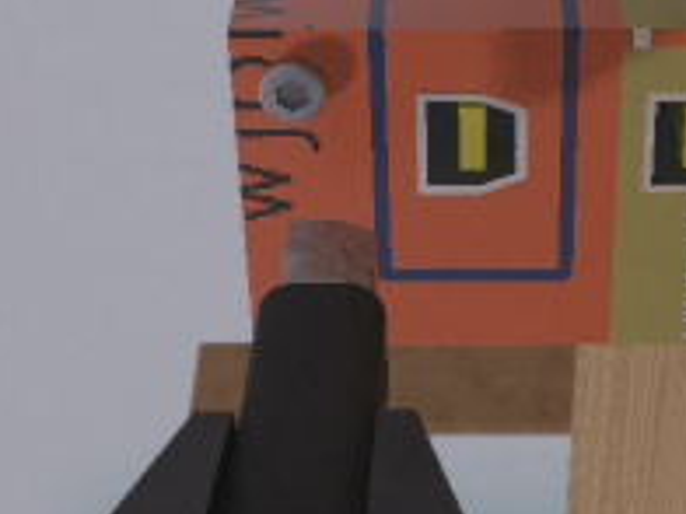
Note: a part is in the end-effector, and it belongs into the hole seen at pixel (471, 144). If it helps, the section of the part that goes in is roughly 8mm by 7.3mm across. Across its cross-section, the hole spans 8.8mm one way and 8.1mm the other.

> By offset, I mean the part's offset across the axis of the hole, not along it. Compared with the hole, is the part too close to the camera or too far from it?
Too far
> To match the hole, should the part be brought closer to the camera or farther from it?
Closer
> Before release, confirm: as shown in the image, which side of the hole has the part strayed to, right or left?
Left
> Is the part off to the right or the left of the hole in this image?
The left
